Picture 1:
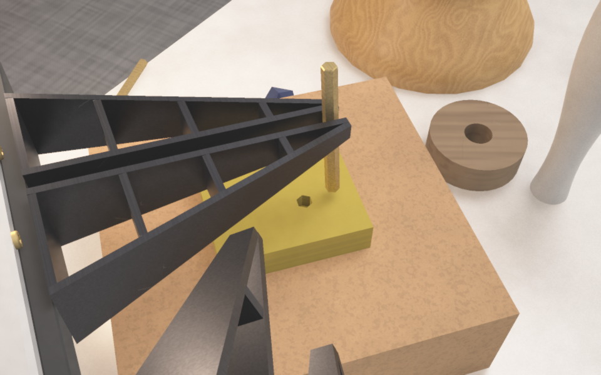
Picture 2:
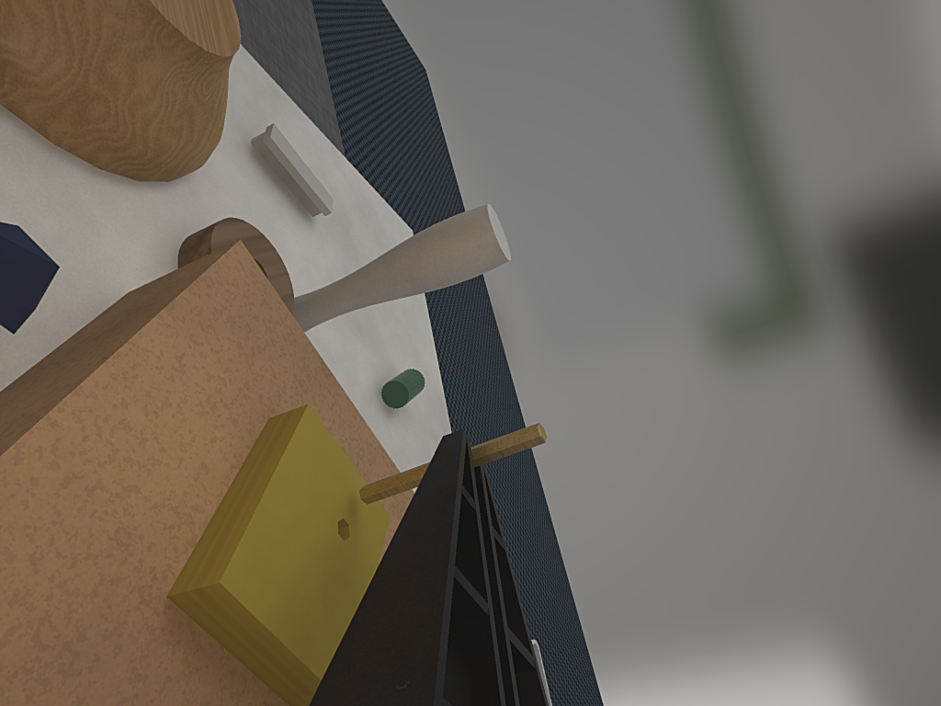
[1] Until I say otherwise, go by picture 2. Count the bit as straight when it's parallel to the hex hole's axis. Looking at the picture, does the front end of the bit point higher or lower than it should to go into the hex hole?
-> lower

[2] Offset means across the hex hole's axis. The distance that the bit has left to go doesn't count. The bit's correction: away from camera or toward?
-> Toward the camera.

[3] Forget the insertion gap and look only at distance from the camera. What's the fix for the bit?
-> Move it toward the camera.

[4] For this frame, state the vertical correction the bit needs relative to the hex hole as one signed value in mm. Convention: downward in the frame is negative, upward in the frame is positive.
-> -7.2 mm

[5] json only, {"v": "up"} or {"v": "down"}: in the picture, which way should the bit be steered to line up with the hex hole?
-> {"v": "down"}

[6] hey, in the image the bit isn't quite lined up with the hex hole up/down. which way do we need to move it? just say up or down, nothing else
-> down

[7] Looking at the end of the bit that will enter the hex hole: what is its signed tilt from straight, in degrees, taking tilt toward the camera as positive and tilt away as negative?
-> -5°

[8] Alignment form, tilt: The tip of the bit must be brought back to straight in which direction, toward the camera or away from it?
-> The tip must be brought back 5° toward the camera.

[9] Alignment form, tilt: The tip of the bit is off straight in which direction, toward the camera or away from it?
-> The tip is off straight by 5° away from the camera.

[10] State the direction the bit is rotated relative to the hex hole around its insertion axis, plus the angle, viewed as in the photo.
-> counterclockwise, 7°

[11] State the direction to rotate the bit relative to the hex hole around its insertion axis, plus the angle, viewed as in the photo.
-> clockwise, 7°

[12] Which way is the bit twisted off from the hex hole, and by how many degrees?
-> Counterclockwise, 7°
